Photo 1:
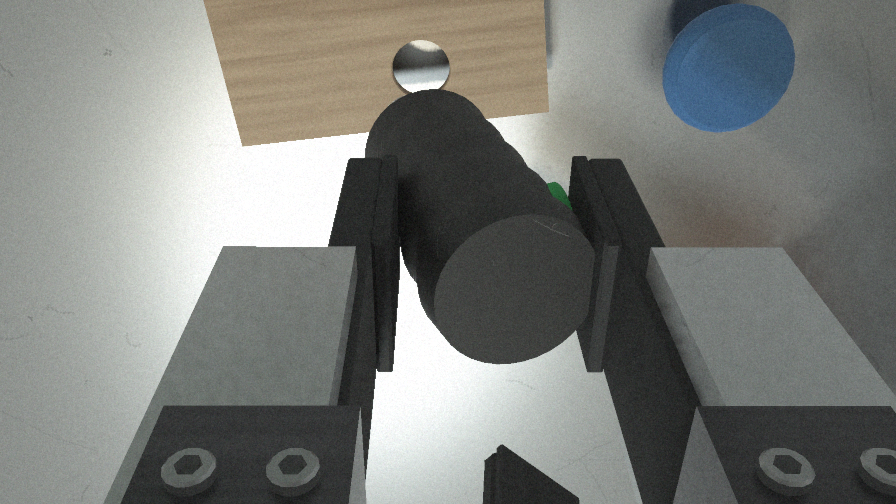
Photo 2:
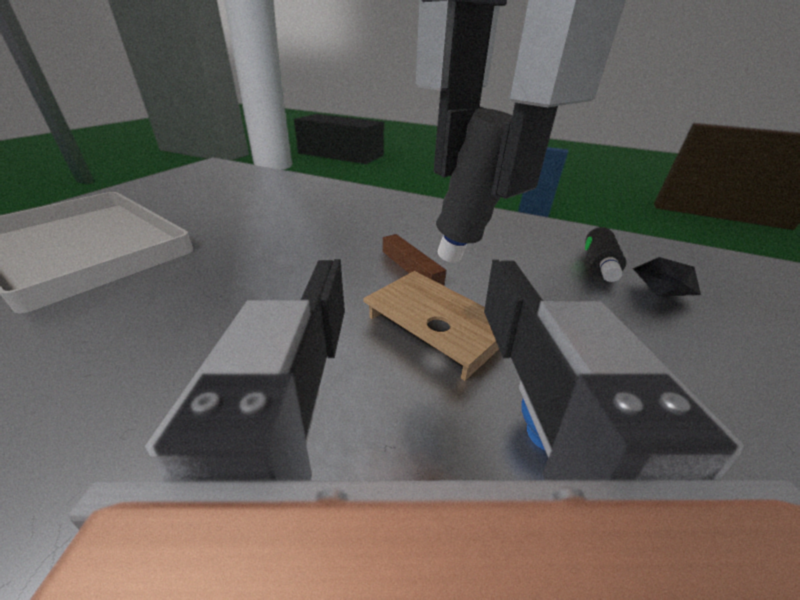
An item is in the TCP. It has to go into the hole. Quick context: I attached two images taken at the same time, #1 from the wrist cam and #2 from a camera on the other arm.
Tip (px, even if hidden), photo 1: x=411, y=124
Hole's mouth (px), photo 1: x=421, y=69
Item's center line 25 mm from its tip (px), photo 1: x=437, y=166
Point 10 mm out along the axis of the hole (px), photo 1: x=420, y=80
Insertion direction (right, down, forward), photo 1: [-0.01, -0.51, 0.86]
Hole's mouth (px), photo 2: x=439, y=323
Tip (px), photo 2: x=449, y=254
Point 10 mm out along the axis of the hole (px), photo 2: x=440, y=311
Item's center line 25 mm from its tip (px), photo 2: x=464, y=217
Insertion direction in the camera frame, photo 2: [-0.03, 0.80, 0.60]
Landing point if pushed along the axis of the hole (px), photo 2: x=440, y=321
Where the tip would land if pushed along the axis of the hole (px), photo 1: x=415, y=61

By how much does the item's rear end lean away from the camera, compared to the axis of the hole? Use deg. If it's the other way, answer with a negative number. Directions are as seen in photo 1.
-3

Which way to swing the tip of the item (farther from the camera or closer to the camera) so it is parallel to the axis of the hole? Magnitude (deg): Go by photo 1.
3 degrees closer

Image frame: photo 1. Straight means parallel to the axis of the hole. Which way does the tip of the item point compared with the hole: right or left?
Left

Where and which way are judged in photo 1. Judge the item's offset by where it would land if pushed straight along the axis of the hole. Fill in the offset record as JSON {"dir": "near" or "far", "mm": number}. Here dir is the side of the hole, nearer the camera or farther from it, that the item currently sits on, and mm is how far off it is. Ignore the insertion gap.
{"dir": "near", "mm": 2.2}

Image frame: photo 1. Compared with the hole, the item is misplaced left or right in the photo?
Left

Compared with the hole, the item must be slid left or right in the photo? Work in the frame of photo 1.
Right
